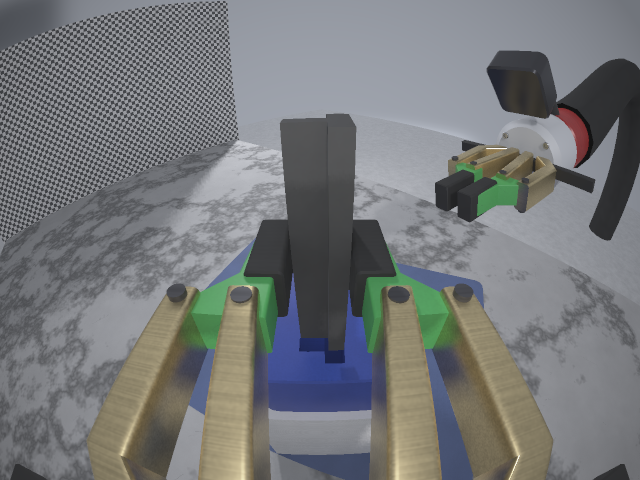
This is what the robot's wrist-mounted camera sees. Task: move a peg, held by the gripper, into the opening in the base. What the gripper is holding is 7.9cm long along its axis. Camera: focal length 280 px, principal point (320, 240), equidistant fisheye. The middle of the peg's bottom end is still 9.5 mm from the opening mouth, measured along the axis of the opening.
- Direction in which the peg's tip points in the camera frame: [0.02, 0.82, 0.58]
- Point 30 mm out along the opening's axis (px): (320, 296)
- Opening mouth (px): (321, 344)
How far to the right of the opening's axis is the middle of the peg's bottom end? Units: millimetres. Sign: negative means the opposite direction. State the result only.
0.3
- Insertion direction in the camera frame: [0.02, 0.82, 0.58]
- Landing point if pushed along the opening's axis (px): (322, 346)
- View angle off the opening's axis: 33 degrees
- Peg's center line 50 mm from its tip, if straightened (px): (319, 224)
